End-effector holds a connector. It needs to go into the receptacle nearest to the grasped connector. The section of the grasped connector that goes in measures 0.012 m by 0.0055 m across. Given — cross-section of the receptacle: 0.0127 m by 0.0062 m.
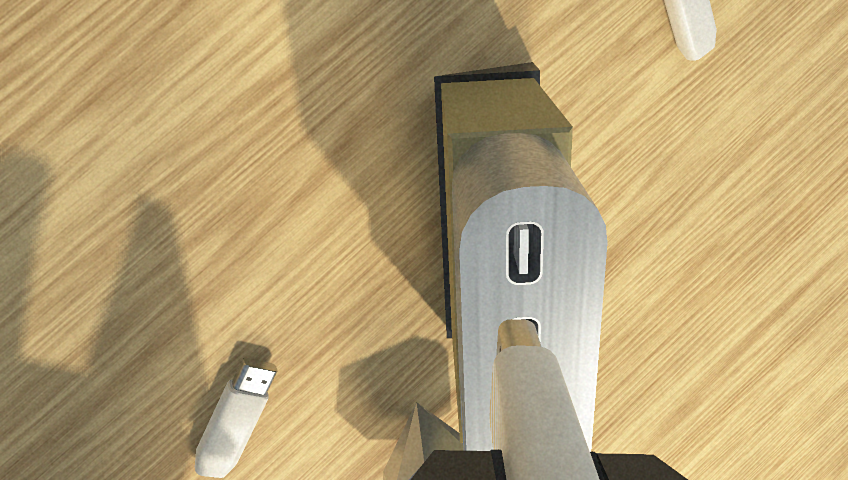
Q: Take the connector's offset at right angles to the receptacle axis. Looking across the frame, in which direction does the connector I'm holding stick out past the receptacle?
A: To the left.

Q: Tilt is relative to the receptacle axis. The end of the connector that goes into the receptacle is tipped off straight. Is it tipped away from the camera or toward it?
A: away

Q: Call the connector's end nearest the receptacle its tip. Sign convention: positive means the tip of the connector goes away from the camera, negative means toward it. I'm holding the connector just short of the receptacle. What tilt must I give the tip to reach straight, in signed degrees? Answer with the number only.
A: -6

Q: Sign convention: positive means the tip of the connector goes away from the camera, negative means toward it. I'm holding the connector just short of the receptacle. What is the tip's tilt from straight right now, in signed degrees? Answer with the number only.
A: 6

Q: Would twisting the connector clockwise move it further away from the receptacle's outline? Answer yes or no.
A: Yes
